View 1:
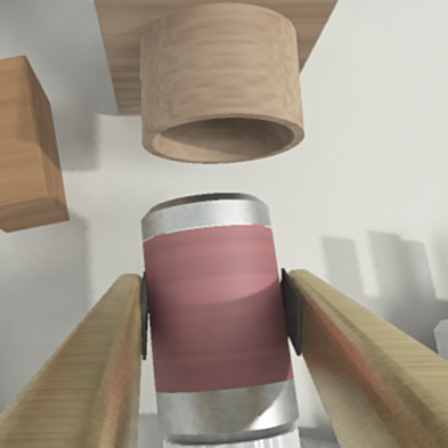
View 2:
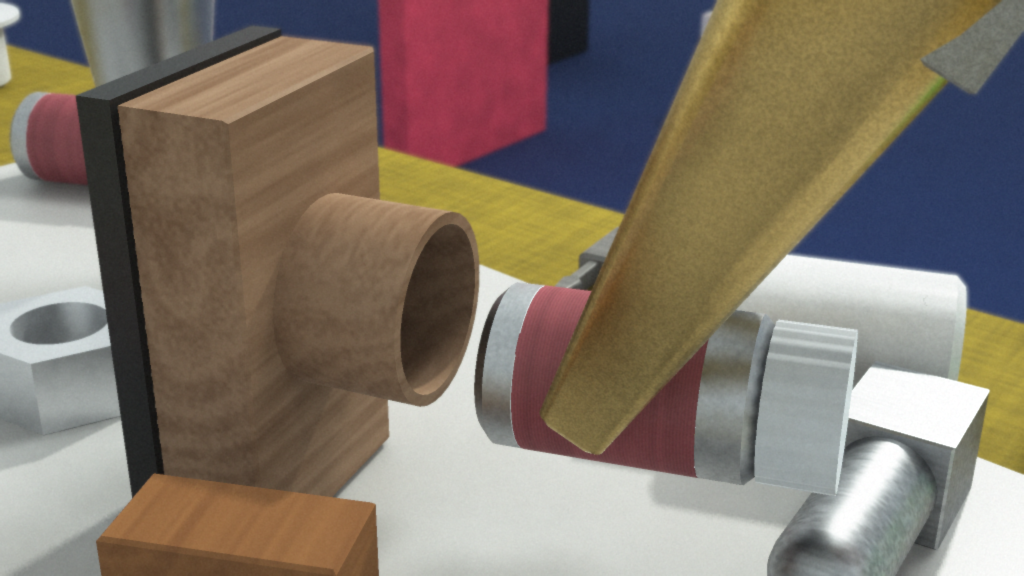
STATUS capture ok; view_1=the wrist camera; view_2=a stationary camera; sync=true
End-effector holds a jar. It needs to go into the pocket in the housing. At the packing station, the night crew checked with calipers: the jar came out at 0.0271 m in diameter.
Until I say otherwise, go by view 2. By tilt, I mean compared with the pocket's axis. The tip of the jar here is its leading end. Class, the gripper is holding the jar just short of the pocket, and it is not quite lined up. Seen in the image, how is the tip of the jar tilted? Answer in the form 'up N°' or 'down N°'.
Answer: down 3°

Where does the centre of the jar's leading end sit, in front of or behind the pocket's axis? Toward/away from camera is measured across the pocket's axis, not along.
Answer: in front

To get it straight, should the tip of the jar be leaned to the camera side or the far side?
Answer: Lean it 3° to the far side.

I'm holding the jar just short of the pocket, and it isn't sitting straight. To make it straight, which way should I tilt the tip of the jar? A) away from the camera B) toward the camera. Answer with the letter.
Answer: A
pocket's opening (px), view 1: [222, 142]
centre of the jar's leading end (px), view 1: [203, 206]
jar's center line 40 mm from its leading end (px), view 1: [226, 406]
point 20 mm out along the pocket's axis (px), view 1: [227, 237]
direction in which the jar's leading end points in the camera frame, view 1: [-0.10, -0.96, 0.27]
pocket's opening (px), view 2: [439, 309]
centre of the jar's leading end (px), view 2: [497, 361]
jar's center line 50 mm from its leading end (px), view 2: [802, 406]
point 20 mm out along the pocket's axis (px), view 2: [549, 330]
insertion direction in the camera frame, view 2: [-0.92, -0.17, 0.34]
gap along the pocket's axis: 12.5 mm
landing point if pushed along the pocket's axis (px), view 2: [429, 347]
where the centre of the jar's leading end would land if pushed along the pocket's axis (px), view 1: [201, 149]

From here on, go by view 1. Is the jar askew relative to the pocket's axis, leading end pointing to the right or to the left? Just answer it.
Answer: left
